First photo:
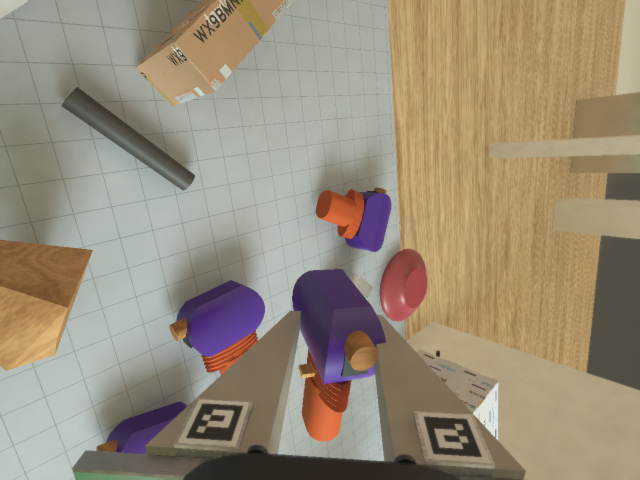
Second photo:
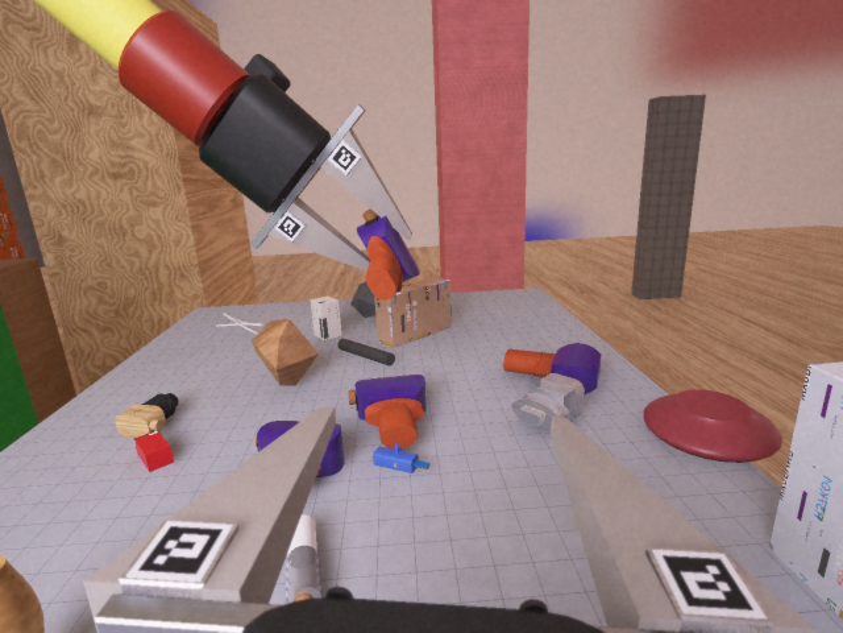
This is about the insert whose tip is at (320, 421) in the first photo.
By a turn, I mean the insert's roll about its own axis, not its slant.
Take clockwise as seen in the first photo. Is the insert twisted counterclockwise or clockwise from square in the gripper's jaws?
counterclockwise
